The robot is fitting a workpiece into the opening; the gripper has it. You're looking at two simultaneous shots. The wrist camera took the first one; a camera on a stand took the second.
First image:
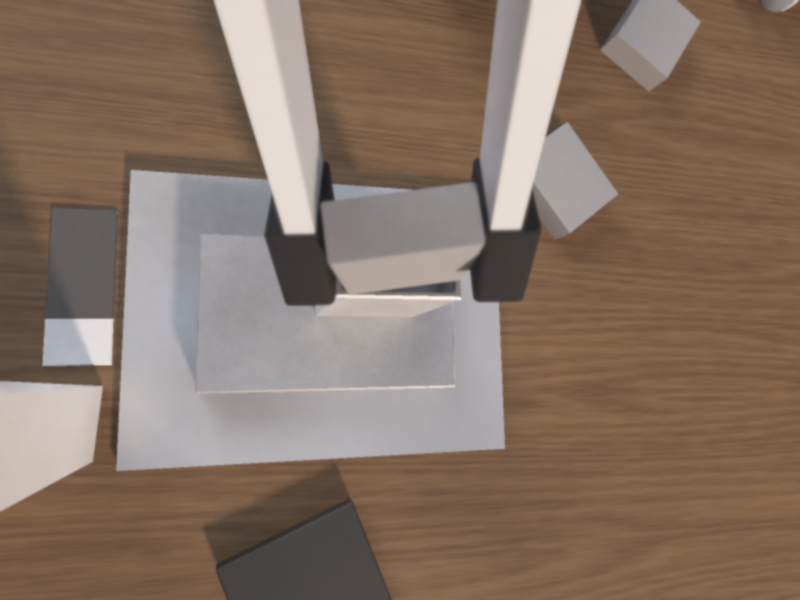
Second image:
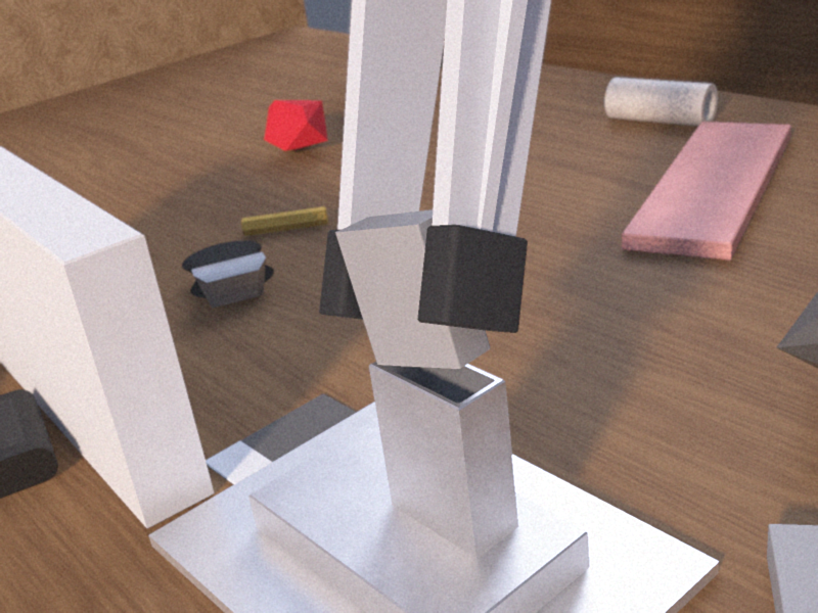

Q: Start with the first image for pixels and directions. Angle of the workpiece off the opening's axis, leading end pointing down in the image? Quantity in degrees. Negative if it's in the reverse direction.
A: +1

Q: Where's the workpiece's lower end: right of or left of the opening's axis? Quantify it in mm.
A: Left, 0.3 mm

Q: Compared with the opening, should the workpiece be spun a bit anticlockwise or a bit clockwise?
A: clockwise

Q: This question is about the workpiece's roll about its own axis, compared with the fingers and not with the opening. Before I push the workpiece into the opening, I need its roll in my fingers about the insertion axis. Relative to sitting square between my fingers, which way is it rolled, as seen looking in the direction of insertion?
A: Counterclockwise

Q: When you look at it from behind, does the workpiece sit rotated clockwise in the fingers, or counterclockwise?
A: counterclockwise

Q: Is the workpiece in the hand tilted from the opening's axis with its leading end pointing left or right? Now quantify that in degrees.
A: Right, 15 degrees

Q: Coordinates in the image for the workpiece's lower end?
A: (403, 263)

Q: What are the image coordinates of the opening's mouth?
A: (400, 267)

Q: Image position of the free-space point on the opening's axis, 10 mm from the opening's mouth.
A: (412, 258)

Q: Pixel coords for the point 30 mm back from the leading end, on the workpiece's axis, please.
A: (402, 225)

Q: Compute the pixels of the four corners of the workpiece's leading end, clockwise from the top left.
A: (342, 248), (457, 232), (464, 279), (348, 295)

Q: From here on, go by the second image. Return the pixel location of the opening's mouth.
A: (435, 371)

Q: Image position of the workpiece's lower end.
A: (432, 356)

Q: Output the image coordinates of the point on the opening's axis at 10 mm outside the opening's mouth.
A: (429, 332)

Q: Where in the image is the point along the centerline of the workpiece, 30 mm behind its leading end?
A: (393, 228)

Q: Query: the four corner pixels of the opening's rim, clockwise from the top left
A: (376, 363), (413, 342), (496, 380), (458, 404)

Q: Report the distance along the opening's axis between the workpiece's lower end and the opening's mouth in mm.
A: 3.8 mm

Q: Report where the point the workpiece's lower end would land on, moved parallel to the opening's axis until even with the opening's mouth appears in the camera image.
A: (434, 371)

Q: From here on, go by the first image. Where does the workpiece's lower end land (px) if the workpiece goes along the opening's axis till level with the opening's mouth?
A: (399, 266)

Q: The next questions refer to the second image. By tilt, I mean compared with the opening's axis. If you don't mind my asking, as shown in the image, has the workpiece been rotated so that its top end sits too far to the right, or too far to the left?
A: Its top end sits 9° too far to the left.

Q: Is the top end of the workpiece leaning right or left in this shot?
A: Left.

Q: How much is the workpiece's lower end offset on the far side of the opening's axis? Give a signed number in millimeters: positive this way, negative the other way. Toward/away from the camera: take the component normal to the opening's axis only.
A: +0.3
